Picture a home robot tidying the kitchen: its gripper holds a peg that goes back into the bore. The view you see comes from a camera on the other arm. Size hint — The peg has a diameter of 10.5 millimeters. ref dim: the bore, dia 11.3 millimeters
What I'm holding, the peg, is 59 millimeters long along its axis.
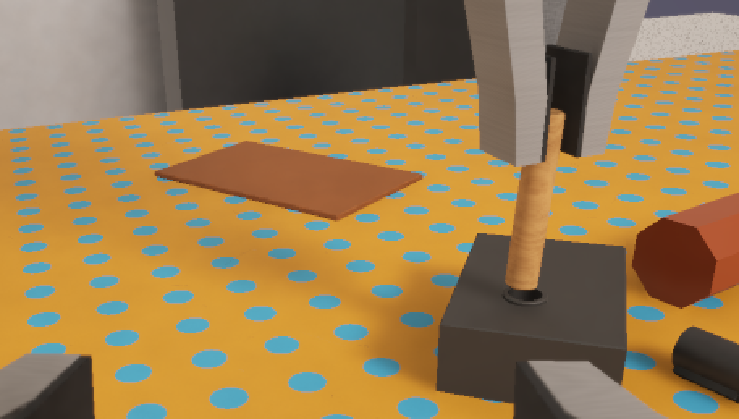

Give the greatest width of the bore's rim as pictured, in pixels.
35
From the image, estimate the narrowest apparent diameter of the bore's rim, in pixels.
14
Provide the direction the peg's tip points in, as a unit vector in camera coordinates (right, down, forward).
[-0.01, 0.90, 0.43]
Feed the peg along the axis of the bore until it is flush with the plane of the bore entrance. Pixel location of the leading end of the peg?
[519, 296]
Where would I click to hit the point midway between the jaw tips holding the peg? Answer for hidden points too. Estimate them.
[540, 151]
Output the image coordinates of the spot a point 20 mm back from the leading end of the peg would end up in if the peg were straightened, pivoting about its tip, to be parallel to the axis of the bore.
[526, 229]
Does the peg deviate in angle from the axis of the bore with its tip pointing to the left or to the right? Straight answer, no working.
left
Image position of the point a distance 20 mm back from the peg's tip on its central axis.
[529, 229]
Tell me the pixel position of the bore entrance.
[525, 293]
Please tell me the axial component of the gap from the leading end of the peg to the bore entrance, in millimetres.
4.4
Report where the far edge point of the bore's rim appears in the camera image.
[525, 286]
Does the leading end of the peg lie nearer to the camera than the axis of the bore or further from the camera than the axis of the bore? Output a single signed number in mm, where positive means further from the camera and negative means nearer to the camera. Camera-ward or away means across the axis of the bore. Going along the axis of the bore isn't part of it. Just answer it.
-2.9
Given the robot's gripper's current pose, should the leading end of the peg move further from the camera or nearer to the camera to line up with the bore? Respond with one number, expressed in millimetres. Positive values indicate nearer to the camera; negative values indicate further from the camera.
-2.9
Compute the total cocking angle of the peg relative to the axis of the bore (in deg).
3
